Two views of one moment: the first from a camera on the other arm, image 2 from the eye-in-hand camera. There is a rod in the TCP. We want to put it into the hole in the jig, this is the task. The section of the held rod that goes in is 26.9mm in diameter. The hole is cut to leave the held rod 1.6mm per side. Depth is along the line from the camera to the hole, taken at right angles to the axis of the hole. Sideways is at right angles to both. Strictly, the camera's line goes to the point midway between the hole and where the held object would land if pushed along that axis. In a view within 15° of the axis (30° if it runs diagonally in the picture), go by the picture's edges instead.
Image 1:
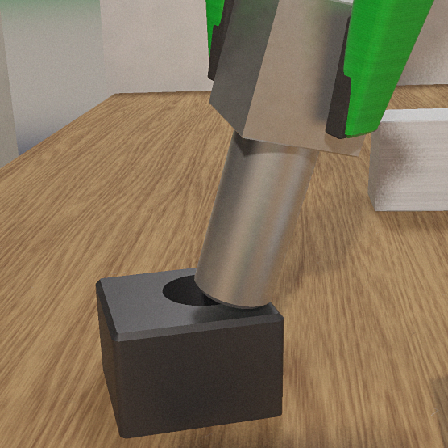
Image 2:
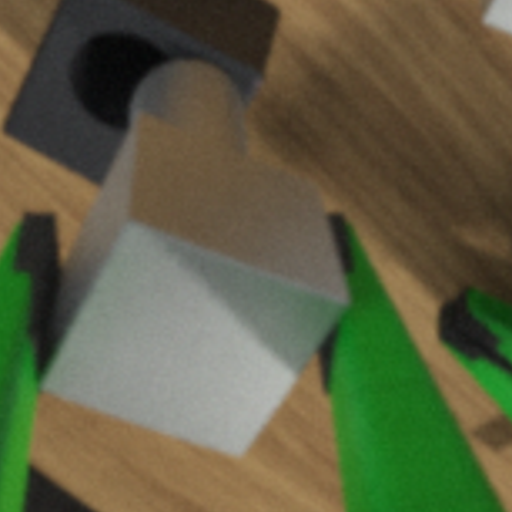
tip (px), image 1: (231, 291)
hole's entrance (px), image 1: (204, 289)
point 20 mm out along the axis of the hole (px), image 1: (202, 235)
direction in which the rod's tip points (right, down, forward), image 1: [-0.22, 0.86, 0.46]
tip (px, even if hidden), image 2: (187, 108)
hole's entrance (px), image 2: (125, 83)
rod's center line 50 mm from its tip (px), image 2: (188, 209)
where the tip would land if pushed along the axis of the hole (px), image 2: (191, 98)
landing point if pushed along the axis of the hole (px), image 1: (231, 304)

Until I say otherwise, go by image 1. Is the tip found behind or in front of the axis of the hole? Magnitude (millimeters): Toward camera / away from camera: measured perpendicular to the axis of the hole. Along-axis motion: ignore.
in front, 14 mm

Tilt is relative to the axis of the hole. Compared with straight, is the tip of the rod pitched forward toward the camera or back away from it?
The tip is pitched back away from the camera.

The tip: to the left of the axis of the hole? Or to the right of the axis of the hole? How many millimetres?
right, 9 mm

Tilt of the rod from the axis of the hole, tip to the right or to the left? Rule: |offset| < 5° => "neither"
left

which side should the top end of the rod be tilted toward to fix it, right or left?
left

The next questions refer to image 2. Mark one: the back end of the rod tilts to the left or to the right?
right

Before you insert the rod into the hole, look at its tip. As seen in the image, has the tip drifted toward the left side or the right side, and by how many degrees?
The left side, 8 degrees
